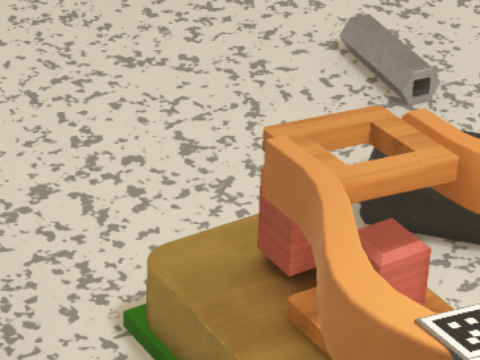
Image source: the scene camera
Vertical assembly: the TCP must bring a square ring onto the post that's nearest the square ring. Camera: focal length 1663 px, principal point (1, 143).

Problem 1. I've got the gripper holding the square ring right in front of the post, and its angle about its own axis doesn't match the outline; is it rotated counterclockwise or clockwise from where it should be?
It's rotated 3° clockwise from where it should be.
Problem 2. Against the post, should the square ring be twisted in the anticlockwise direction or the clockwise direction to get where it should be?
anticlockwise
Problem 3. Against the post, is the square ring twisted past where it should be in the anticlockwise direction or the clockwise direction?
clockwise
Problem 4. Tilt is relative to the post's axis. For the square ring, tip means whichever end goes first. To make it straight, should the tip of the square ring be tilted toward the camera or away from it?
The tip should be tilted 6° away from the camera.
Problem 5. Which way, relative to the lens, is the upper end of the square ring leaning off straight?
Away from the lens
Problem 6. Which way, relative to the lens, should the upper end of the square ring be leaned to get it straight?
Toward the lens
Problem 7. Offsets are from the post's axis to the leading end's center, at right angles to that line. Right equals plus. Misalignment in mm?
-9 mm
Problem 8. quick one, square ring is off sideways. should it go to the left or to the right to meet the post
to the right
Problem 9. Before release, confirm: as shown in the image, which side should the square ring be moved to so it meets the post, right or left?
Right
